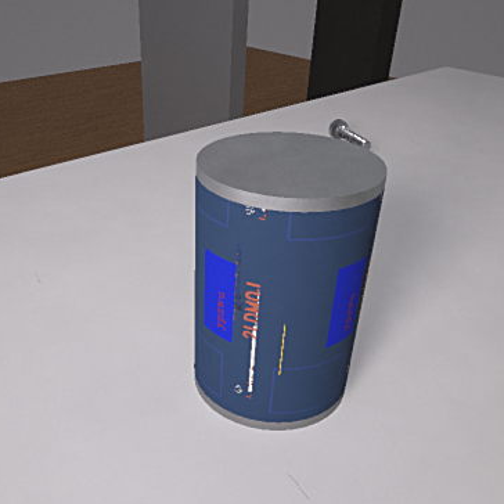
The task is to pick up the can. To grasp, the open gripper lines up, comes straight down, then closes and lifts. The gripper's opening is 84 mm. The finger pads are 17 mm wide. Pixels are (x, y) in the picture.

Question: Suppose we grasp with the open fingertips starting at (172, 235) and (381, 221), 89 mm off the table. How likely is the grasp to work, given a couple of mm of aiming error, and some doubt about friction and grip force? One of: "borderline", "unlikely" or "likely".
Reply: borderline
